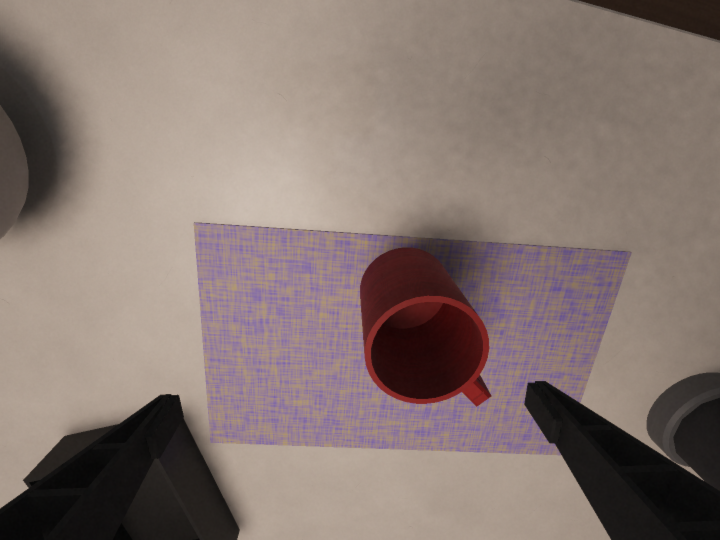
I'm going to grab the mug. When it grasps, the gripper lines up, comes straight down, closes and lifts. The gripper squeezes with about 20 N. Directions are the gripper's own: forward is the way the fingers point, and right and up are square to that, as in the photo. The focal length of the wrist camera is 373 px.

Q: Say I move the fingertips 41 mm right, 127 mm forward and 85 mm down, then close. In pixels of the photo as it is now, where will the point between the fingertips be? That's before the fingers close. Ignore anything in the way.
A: (414, 375)

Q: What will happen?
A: It's held firmly, and lifts cleanly.

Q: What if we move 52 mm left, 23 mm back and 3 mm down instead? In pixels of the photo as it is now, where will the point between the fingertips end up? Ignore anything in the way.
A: (130, 485)

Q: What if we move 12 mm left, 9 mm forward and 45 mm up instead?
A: (304, 240)

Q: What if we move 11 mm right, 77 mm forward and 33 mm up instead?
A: (375, 223)

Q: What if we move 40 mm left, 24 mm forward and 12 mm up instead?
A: (233, 324)

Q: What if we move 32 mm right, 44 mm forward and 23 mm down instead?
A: (430, 371)

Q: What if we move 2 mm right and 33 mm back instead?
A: (366, 509)

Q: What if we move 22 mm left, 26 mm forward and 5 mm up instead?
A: (289, 339)

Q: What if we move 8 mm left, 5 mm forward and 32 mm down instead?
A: (331, 468)
